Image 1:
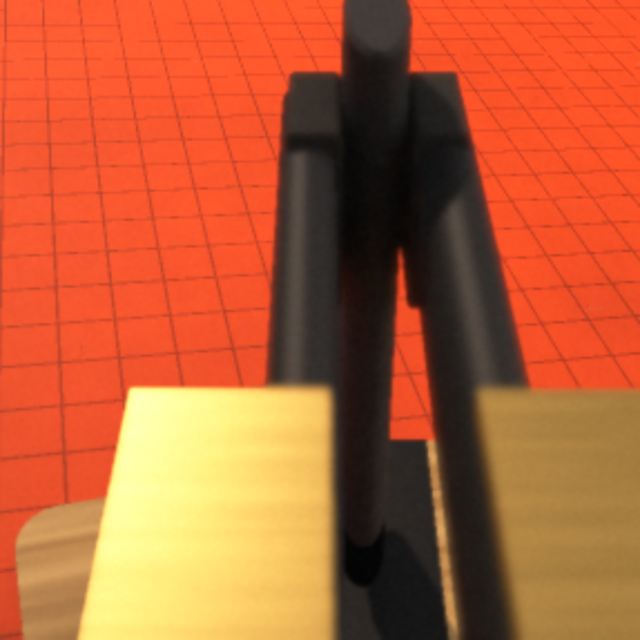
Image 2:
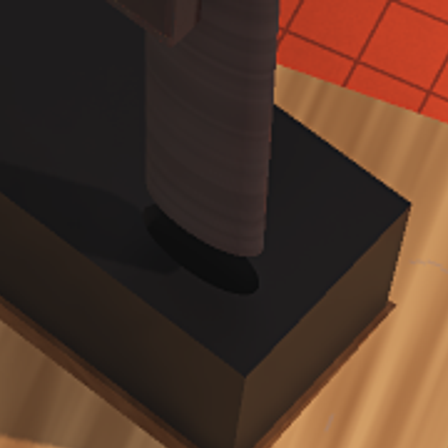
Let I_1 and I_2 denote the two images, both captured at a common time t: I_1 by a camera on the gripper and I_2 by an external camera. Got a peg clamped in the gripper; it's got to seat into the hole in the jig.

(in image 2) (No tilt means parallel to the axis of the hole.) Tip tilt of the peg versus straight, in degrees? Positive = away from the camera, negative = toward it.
-1.8°
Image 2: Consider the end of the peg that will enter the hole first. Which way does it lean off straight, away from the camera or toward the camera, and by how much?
Toward the camera, 1.8°
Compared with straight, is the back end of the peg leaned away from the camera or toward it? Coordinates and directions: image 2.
Away from the camera
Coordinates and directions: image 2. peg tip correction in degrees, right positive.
-2.8
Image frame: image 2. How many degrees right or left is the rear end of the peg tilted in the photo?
2.8° left.
